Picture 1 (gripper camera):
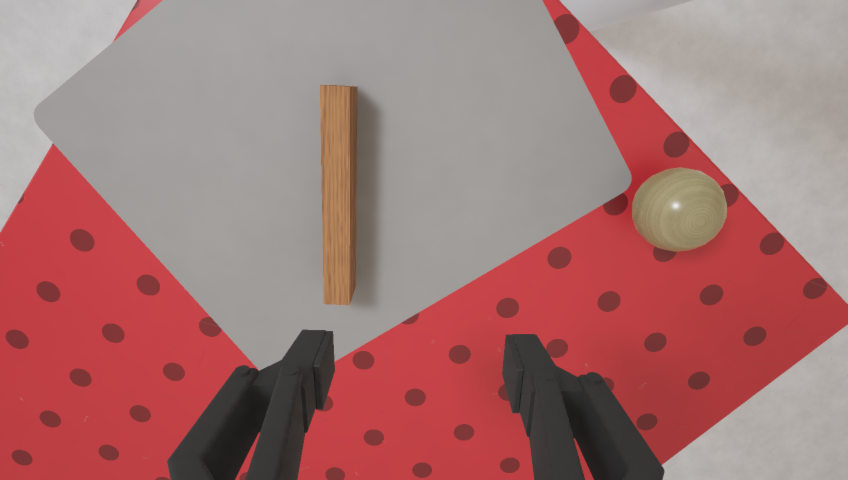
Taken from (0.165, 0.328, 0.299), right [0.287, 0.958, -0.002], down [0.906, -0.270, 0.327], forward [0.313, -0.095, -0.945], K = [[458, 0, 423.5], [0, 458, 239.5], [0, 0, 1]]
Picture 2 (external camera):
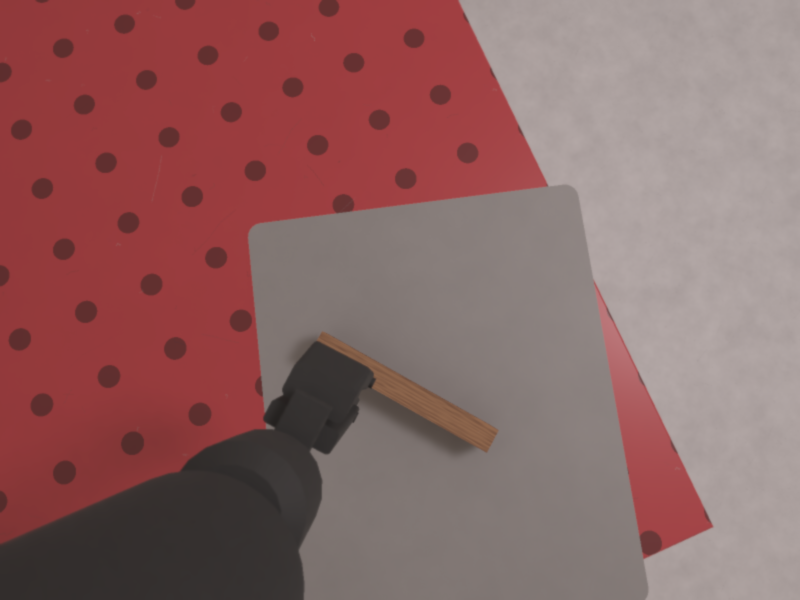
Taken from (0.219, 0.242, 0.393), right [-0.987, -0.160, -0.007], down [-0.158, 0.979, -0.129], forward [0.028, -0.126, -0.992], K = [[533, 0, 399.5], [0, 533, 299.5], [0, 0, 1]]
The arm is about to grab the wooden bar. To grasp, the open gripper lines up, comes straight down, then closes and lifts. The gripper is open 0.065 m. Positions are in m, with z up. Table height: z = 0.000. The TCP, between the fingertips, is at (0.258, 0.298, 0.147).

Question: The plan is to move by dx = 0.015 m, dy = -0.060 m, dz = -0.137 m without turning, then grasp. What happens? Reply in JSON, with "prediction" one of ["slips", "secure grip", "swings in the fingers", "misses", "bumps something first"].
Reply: {"prediction": "secure grip"}
